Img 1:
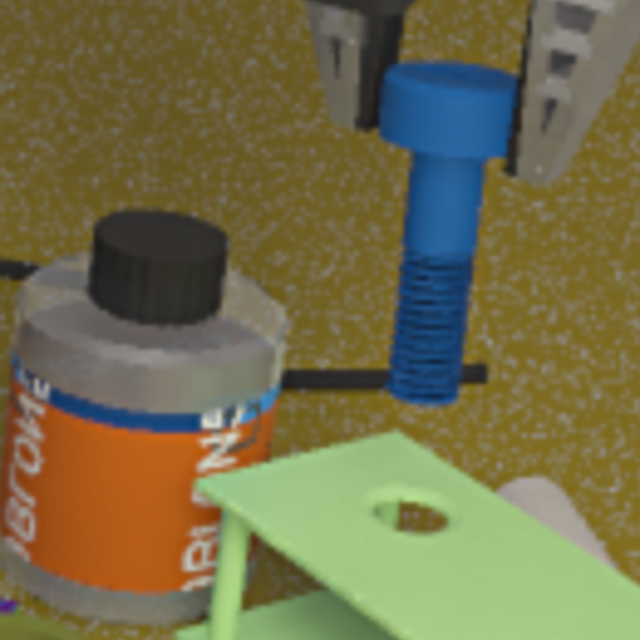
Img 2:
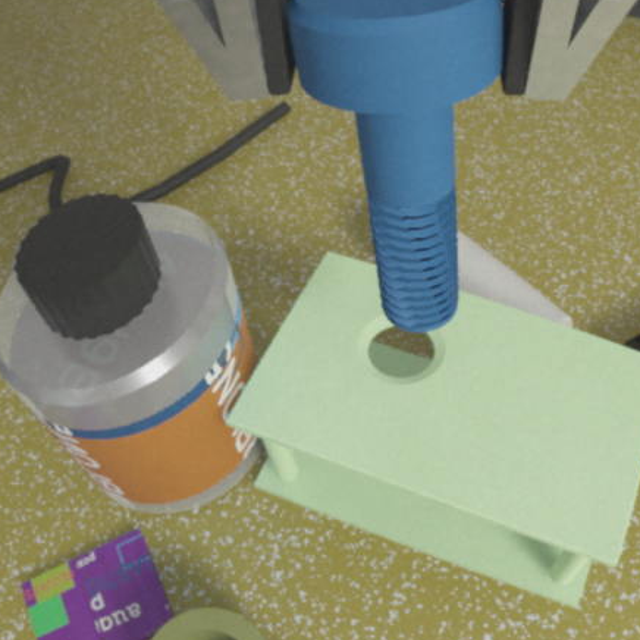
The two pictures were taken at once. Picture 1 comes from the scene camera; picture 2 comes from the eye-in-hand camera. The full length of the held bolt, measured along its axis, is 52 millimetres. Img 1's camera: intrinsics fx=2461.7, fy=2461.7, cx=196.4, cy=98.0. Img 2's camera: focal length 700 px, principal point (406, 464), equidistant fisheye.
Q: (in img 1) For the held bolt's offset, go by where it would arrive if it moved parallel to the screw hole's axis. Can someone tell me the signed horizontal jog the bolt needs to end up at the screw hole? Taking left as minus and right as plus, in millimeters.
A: +1.2 mm

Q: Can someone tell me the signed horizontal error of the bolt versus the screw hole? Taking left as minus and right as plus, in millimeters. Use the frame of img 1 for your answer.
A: -1.2 mm

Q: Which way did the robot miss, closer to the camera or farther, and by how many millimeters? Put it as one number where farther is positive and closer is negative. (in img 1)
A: -10.5 mm

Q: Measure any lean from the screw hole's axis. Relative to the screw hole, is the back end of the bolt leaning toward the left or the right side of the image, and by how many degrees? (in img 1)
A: Toward the left side, 2 degrees

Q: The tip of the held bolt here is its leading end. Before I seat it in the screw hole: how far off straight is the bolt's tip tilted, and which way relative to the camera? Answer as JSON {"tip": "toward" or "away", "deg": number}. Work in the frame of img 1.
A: {"tip": "toward", "deg": 5}

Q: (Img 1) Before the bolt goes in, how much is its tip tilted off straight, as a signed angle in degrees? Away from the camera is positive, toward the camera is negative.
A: -5°

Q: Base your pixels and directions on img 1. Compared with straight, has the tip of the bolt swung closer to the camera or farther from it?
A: closer
